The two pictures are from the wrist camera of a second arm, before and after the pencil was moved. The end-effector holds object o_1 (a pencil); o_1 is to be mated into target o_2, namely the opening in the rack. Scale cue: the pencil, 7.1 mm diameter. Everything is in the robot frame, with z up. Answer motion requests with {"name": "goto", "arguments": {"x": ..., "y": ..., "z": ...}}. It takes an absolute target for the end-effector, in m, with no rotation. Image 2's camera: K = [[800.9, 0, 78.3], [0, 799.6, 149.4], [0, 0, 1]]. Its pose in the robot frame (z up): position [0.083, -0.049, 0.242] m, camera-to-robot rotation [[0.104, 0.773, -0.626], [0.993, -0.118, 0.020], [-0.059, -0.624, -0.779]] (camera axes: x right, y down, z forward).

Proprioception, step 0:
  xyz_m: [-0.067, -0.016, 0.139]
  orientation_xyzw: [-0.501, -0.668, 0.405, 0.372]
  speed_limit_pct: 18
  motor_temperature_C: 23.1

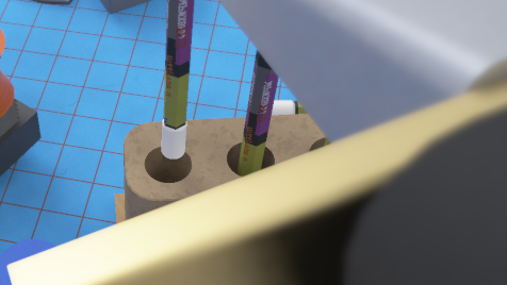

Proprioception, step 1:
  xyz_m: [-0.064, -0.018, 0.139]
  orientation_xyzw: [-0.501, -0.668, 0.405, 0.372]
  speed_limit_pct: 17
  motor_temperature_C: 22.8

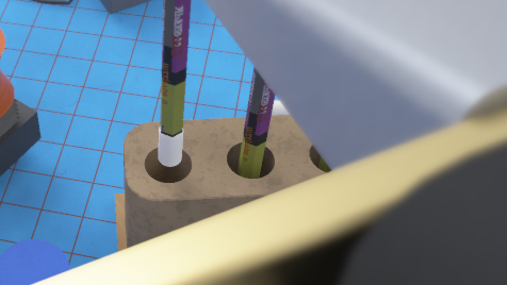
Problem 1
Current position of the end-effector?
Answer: [-0.064, -0.018, 0.139]
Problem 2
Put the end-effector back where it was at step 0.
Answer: {"name": "goto", "arguments": {"x": -0.067, "y": -0.016, "z": 0.139}}
